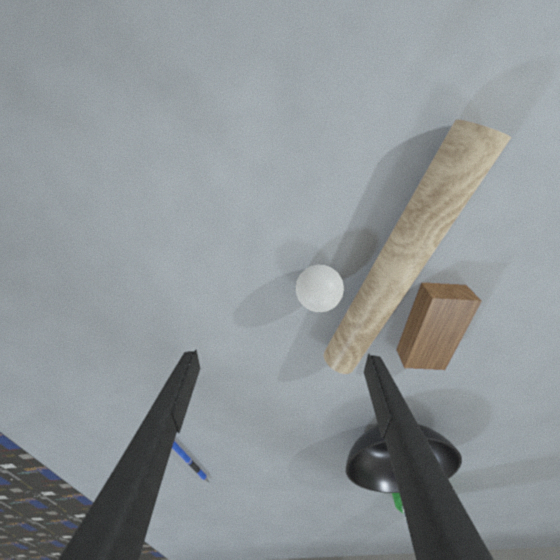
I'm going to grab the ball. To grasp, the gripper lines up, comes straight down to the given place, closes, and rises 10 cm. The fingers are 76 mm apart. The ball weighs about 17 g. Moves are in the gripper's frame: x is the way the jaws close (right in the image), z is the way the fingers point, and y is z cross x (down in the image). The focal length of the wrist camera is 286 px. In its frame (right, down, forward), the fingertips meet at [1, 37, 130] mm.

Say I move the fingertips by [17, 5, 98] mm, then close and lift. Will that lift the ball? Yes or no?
No
